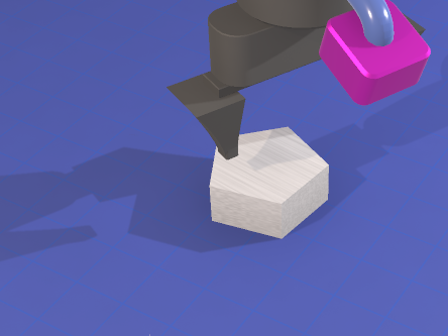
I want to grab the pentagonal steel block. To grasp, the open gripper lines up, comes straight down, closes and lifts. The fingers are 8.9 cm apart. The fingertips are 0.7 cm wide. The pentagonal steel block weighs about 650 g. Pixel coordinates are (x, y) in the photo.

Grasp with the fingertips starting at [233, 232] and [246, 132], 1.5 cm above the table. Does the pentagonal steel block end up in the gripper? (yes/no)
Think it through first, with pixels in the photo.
Way in: clear.
The fingers overlap it by 1.1 cm from their tips.
Width at the pads: 5.5 cm
Once gripped, the pads press on it about 20° from head-on.
Weight: about 650 g
Center of mass: [265, 180], 1.4 cm horizontally from the middle of where it's gripped
The pads can hold that.
Answer: yes
